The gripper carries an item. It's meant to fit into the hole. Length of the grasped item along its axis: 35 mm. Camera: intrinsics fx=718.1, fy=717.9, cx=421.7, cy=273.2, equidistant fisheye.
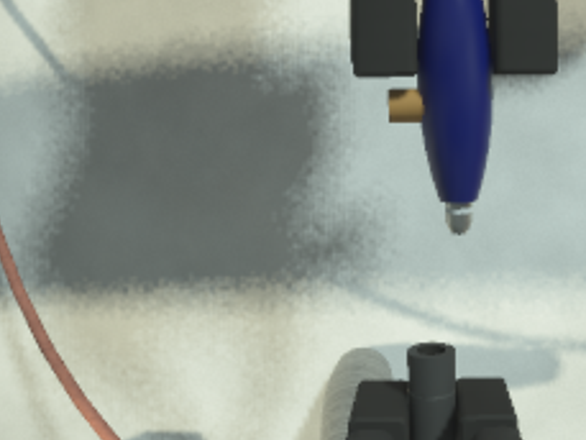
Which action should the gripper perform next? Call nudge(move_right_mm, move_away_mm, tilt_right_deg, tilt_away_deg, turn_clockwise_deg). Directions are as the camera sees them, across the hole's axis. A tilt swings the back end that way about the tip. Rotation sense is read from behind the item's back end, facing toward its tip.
nudge(-4.0, 0.4, 1, 5, 0)
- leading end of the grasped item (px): (459, 232)
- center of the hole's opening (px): (431, 350)
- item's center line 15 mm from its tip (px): (456, 117)
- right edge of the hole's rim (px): (445, 349)
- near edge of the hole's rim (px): (431, 355)
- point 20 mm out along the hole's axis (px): (427, 204)
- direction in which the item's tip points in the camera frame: [0.04, 0.95, 0.32]
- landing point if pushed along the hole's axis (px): (460, 350)
